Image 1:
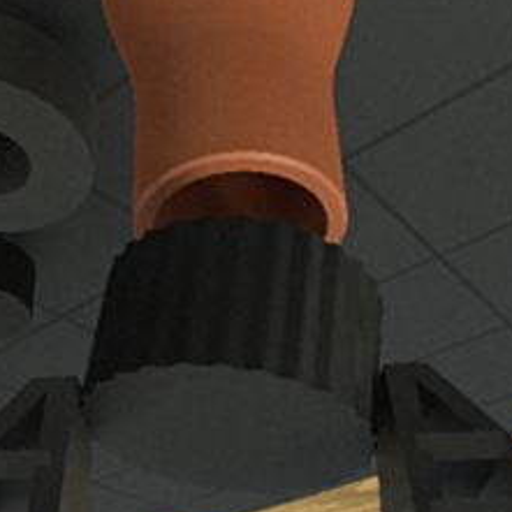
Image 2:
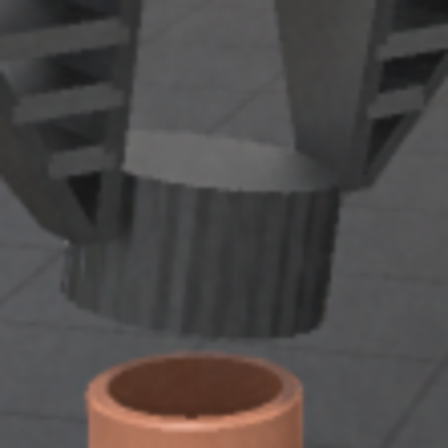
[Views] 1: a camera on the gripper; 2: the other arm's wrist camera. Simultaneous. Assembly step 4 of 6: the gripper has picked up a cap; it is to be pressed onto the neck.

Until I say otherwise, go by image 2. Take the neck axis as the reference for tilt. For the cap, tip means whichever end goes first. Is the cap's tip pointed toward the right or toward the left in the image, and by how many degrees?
Toward the left, 8°

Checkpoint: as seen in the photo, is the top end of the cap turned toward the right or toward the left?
right

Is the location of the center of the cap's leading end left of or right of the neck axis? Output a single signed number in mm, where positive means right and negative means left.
0.0

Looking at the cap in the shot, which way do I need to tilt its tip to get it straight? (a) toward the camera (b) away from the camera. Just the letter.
b

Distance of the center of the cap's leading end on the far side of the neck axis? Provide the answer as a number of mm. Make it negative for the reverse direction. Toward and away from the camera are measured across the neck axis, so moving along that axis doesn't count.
0.0

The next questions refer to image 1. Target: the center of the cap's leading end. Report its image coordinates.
(244, 304)

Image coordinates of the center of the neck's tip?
(240, 231)

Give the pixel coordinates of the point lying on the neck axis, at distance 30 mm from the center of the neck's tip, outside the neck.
(254, 502)

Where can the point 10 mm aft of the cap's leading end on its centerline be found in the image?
(233, 392)

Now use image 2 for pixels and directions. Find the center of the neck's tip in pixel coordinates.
(194, 386)

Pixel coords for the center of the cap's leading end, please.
(192, 302)

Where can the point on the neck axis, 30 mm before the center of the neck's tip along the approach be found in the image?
(189, 102)

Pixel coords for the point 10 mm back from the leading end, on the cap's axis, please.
(204, 207)

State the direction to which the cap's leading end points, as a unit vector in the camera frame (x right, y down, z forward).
[-0.12, 0.94, 0.33]

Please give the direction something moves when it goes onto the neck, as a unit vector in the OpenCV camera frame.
[0.02, 0.92, 0.40]

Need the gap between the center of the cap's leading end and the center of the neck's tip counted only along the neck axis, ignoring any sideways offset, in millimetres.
9.2 mm

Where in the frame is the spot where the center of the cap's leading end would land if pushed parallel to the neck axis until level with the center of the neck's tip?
(194, 386)

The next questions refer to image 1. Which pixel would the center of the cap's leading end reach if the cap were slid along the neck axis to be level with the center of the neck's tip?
(241, 231)

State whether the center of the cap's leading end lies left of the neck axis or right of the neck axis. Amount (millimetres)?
0.0 mm

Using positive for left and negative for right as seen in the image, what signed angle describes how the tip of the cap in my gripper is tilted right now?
-9°

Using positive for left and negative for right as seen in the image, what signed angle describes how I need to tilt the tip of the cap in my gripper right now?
9°
